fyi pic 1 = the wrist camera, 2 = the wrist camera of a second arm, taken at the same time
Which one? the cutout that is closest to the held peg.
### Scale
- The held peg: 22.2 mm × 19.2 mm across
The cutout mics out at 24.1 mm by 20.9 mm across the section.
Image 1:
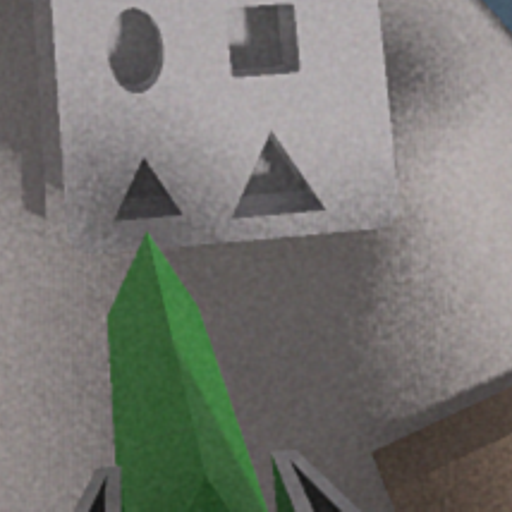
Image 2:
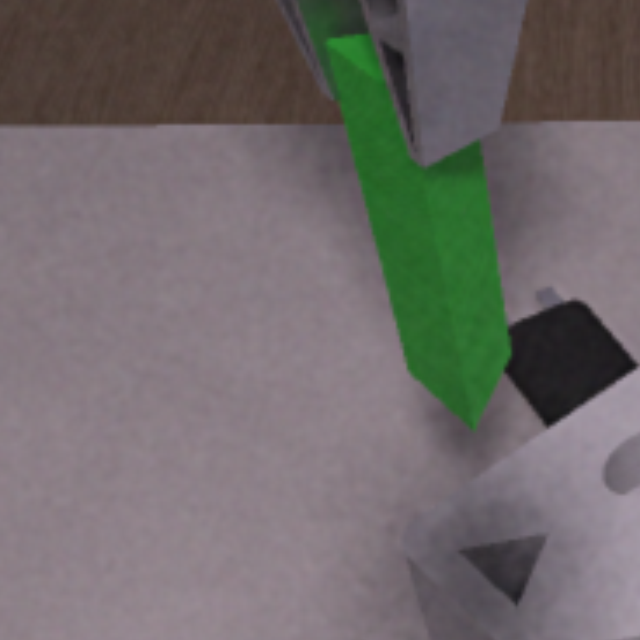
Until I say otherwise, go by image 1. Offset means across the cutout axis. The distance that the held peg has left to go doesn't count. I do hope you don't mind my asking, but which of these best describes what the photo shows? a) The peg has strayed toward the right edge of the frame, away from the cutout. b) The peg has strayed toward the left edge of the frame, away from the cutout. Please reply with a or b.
b

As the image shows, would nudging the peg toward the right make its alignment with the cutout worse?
No

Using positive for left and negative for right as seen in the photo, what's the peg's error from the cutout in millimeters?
+3.1 mm

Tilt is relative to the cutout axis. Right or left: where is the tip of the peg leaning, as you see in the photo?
left

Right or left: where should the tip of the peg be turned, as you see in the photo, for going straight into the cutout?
right

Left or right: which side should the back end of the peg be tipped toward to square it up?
Left

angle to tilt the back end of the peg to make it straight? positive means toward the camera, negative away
+2°
